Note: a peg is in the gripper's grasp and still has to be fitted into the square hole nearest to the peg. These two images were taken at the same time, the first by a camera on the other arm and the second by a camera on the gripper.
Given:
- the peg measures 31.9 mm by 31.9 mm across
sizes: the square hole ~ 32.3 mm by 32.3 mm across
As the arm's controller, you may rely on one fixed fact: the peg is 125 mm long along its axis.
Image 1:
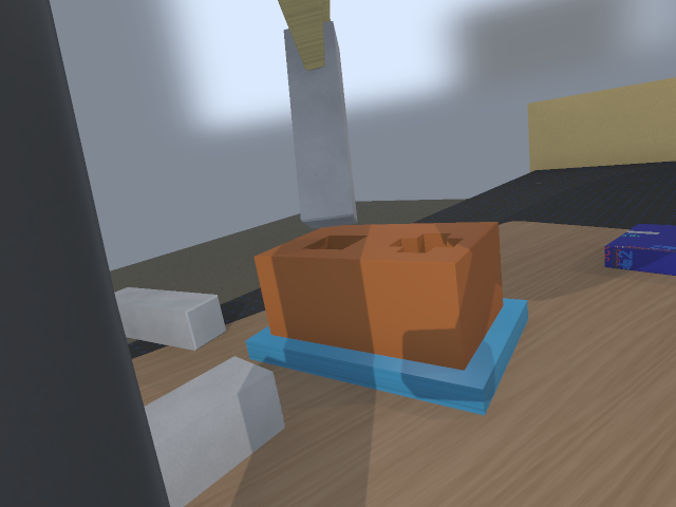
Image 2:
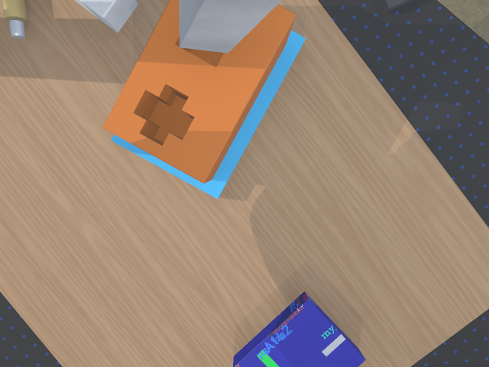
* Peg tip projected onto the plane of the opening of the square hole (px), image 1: x=333, y=242
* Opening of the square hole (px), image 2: x=206, y=34
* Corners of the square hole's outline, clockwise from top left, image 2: x=197, y=1, x=238, y=25, x=216, y=67, x=174, y=44

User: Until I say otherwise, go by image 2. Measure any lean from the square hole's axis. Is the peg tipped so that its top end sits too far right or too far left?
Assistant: right

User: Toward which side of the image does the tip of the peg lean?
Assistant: Left
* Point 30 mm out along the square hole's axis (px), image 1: x=327, y=196
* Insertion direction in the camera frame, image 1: [0.16, 0.95, 0.26]
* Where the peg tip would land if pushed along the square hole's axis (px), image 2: x=206, y=33
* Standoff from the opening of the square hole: 12.9 mm

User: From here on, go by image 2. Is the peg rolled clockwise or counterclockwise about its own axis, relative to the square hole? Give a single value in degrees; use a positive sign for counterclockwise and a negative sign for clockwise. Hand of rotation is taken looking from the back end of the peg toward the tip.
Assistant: +29

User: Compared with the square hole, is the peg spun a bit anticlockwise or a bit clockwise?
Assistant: anticlockwise

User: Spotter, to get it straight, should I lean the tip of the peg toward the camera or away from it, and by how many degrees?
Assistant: Toward the camera, 7°
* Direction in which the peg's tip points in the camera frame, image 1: [0.10, 0.99, -0.09]
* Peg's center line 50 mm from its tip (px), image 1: x=323, y=147
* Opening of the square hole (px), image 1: x=335, y=241
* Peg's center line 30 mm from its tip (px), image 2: x=216, y=5
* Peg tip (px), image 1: x=330, y=222
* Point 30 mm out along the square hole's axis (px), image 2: x=200, y=15
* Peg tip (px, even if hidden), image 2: x=203, y=25
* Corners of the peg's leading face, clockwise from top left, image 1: x=303, y=222, x=351, y=216, x=355, y=223, x=312, y=228
